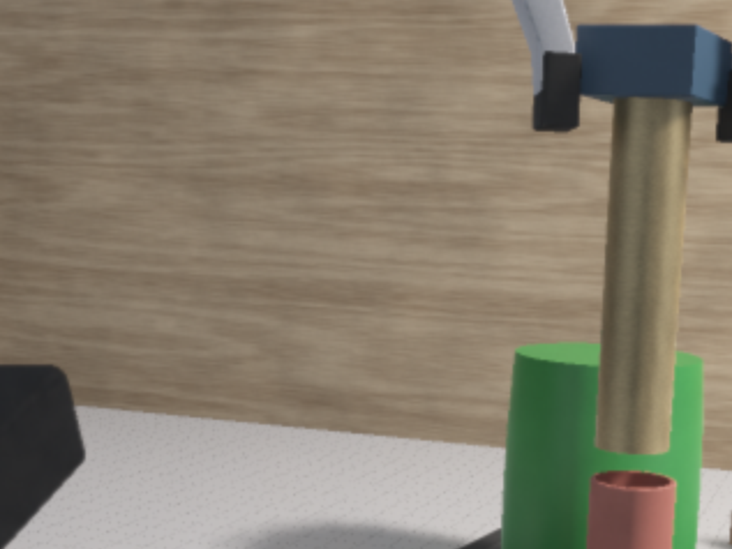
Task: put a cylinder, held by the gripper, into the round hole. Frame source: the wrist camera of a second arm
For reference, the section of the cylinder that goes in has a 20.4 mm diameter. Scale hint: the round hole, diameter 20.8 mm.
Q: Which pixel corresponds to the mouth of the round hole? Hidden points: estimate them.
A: [633, 479]
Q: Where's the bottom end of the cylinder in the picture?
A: [631, 446]
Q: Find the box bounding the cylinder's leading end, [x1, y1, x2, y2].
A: [594, 439, 668, 454]
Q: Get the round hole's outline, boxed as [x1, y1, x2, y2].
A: [595, 471, 671, 488]
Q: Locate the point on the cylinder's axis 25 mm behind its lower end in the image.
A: [637, 355]
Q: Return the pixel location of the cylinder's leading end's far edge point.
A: [632, 440]
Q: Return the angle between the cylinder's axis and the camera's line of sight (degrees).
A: 79
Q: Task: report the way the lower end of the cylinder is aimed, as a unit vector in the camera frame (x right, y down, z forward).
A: [-0.05, 0.97, 0.24]
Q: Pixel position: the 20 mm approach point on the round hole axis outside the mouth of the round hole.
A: [637, 406]
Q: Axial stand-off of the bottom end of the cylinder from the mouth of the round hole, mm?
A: 8.0 mm
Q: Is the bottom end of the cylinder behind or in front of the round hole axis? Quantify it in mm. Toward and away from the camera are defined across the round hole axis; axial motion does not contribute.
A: Can't tell exactly from this view: somewhere between 4.0 mm in front and 8.0 mm behind. A closer look or another angle would help.
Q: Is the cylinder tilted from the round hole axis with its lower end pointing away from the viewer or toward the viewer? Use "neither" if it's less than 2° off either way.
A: neither
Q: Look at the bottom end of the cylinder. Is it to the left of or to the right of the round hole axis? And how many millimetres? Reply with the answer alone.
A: 0.9 mm left
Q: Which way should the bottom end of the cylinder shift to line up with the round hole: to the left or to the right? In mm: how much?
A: 0.9 mm right
